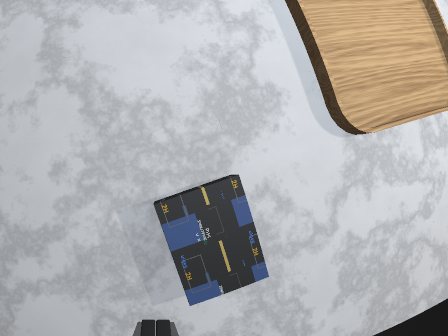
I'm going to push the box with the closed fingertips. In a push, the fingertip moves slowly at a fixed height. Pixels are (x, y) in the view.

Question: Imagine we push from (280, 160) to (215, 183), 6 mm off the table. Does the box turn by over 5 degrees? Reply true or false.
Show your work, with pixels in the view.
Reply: In the view, it goes mostly left.
The center of mass is at (211, 239).
The push's line passes above the center of mass.
Pushing left, above the center of mass, turns it counterclockwise.
Answer: true
